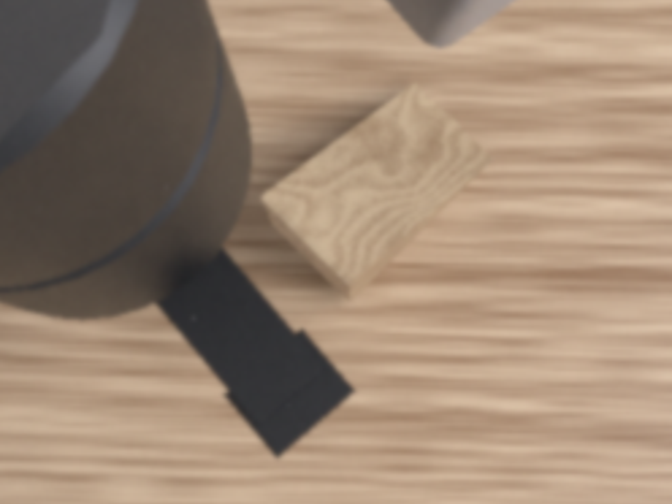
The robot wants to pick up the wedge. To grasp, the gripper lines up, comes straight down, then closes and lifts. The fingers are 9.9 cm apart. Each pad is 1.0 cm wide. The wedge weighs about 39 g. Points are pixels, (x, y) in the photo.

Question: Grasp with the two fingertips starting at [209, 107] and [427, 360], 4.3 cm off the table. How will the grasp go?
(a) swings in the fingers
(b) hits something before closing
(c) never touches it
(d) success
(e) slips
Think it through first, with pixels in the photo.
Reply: Way in: clear.
The fingers overlap it by 0.6 cm from their tips.
Width at the pads: 3.6 cm
Once gripped, the pads press on it head-on.
Weight: about 39 g
Center of mass: [361, 204], 2.0 cm horizontally from the middle of where it's gripped
The pads can hold that.
Answer: d
